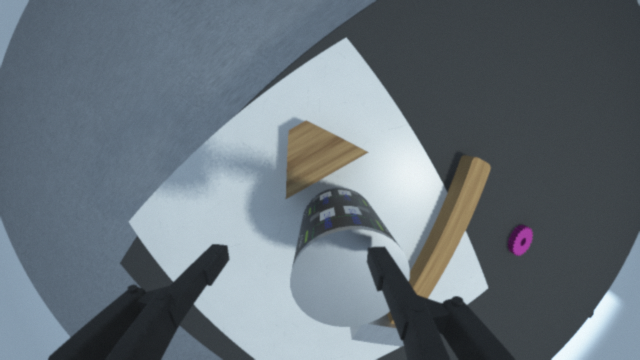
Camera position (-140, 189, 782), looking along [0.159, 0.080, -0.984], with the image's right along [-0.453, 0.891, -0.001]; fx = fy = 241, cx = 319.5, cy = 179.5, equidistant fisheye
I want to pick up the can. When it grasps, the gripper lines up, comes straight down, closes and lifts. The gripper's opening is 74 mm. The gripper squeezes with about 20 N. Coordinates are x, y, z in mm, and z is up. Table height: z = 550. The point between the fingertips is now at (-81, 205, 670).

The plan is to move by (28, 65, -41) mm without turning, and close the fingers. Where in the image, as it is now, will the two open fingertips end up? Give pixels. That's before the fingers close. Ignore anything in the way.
(315, 291) and (408, 286)

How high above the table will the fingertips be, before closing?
79 mm

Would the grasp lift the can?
No.

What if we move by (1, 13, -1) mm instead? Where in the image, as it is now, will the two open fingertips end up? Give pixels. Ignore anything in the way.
(250, 263) and (386, 263)

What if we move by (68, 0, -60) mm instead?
(229, 280) and (312, 284)
